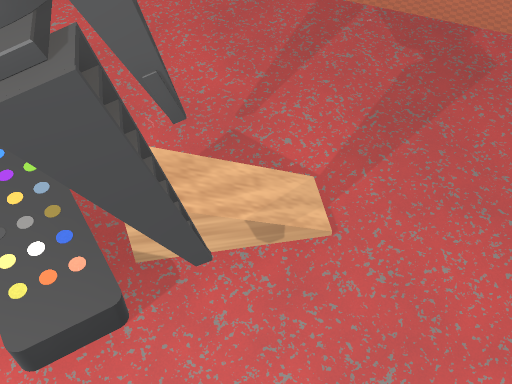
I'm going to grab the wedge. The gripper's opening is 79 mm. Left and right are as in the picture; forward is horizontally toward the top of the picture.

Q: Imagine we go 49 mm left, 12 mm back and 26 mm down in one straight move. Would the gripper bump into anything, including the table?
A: Yes
